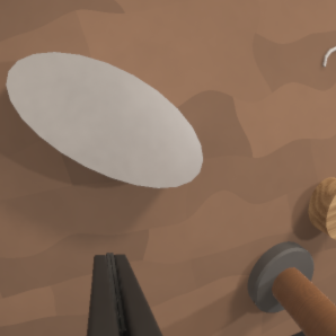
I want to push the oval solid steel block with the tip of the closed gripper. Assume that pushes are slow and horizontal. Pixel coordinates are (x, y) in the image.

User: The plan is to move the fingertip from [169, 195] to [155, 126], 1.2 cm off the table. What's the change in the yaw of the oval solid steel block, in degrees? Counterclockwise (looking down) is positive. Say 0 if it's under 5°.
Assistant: 19
